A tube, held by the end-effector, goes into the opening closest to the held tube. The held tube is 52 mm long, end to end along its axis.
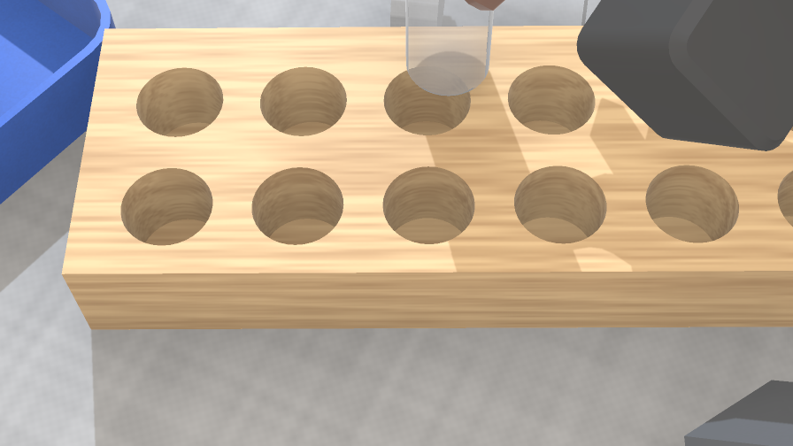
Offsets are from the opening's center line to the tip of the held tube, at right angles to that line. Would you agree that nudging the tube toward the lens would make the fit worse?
No
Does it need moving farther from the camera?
No.
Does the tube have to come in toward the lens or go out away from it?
in
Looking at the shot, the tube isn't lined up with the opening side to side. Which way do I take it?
Left
